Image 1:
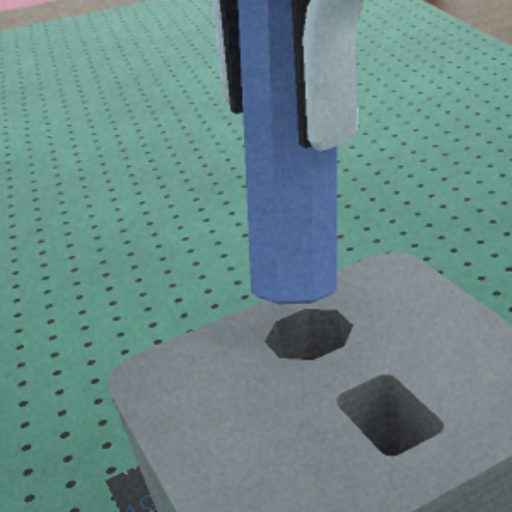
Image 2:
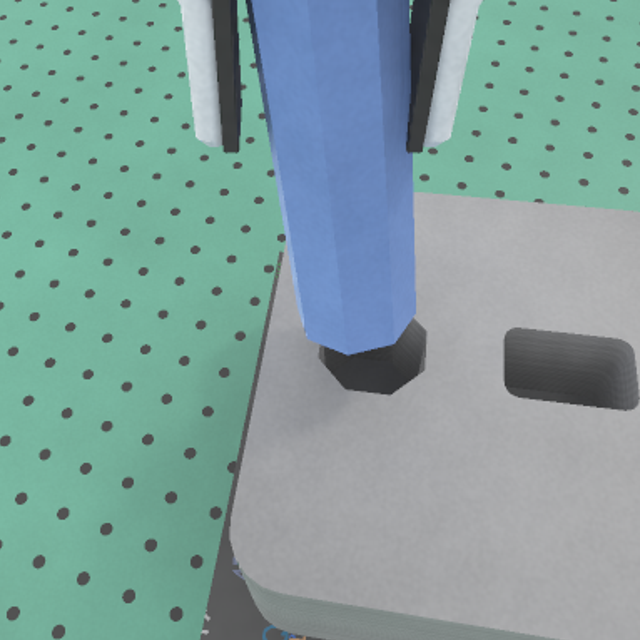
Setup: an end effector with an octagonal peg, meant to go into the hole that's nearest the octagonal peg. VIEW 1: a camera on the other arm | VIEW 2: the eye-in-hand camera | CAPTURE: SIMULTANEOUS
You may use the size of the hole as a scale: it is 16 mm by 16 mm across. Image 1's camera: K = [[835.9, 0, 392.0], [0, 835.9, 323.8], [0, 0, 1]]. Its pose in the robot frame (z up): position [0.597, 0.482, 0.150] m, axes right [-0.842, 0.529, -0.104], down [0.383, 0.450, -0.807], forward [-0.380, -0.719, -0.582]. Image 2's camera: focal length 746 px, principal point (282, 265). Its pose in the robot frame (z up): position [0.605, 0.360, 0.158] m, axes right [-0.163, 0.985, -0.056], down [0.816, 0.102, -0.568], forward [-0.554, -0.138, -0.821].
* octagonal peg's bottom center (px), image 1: (293, 290)
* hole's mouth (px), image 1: (309, 333)
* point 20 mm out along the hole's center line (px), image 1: (290, 243)
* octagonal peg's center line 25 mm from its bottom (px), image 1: (290, 157)
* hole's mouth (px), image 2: (373, 344)
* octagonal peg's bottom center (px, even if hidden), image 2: (356, 314)
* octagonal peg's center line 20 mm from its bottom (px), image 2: (345, 203)
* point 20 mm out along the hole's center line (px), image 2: (379, 271)
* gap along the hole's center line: 8.7 mm
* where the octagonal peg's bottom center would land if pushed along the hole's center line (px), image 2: (354, 344)
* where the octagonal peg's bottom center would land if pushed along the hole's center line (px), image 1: (301, 327)

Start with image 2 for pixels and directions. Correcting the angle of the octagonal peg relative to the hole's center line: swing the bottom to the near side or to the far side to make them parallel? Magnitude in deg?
13.2° to the far side

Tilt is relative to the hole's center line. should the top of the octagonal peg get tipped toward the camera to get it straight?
yes

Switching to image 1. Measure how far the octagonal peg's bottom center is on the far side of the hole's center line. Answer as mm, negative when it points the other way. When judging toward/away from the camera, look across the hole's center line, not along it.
+2.5
